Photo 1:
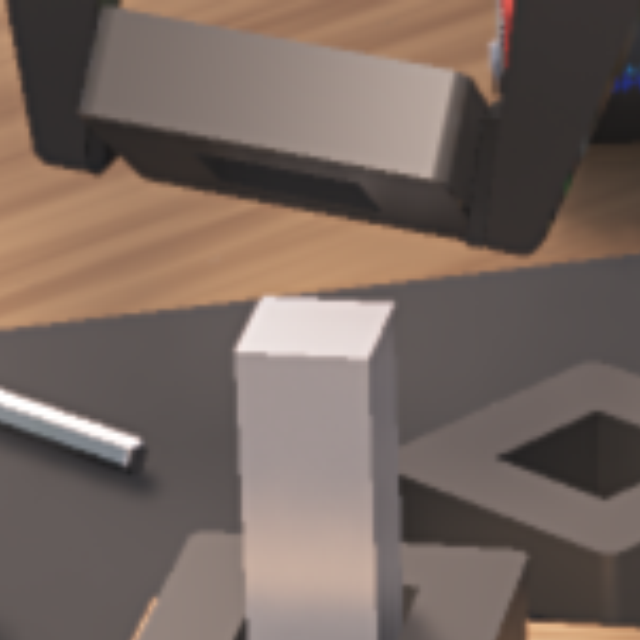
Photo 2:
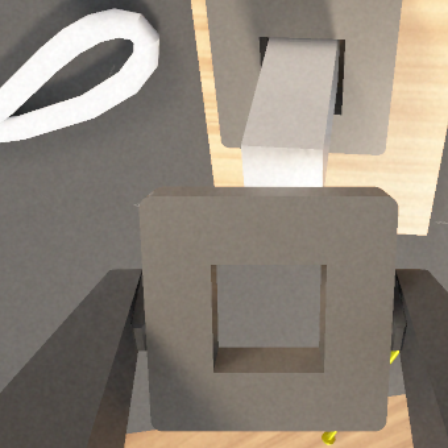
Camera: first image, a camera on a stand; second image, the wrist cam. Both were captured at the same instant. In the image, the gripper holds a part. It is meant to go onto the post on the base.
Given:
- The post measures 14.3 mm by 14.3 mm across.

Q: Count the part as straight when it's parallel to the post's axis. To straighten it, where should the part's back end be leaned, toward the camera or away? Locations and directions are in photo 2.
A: It should be leaned away from the camera.

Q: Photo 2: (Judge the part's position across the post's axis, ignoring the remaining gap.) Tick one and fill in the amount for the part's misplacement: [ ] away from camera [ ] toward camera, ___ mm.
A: Away from camera, 9.4 mm

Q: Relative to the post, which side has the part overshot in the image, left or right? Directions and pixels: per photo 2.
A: Right

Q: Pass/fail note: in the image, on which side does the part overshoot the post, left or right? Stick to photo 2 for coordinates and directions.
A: Right

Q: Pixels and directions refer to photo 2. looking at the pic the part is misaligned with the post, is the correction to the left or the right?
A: to the left

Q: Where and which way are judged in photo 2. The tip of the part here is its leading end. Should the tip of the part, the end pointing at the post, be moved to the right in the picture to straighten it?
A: Yes

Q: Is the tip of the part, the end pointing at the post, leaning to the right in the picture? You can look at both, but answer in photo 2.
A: No

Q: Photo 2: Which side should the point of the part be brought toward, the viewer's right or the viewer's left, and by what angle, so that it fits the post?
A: The viewer's right, 3°
